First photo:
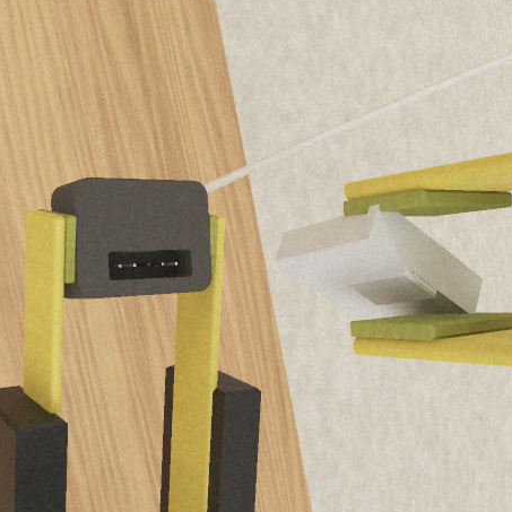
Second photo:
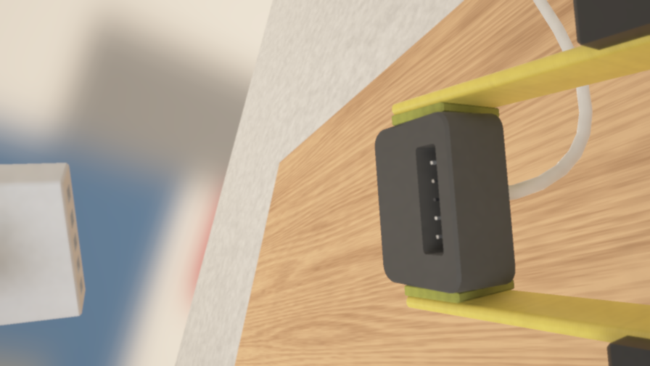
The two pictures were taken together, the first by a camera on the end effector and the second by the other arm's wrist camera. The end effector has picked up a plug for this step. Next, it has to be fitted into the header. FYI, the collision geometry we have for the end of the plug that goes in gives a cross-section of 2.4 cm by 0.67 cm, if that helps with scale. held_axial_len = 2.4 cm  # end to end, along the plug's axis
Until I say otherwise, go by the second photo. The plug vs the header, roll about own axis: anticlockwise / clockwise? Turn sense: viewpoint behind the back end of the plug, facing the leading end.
Clockwise
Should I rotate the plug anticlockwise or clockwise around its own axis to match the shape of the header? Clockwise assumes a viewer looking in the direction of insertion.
Anticlockwise
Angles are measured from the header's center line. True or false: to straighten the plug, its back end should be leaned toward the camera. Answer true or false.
true
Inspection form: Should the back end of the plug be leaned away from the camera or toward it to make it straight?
The back end should be leaned 6° toward the camera.
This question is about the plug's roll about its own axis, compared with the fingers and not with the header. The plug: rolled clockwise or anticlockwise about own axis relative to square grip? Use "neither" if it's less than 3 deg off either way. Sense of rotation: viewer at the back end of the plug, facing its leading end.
Clockwise
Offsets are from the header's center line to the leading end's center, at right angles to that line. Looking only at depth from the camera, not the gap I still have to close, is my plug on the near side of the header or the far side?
It's on the near side.
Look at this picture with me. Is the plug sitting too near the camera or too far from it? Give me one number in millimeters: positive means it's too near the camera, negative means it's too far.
+6 mm
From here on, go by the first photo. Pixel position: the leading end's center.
(326, 279)
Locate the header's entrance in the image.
(151, 264)
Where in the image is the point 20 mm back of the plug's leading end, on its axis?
(408, 263)
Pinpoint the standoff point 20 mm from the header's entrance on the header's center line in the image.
(191, 260)
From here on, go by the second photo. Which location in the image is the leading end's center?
(75, 242)
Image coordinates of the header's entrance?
(429, 199)
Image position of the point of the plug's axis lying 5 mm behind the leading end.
(38, 244)
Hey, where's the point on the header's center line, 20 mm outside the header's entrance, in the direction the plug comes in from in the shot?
(350, 205)
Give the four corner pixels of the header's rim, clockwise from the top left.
(415, 147), (435, 143), (444, 256), (423, 254)
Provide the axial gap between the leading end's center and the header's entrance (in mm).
71 mm
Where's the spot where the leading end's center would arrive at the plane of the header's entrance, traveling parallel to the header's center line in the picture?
(446, 212)
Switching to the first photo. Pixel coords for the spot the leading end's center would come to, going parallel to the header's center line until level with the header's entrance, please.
(142, 286)
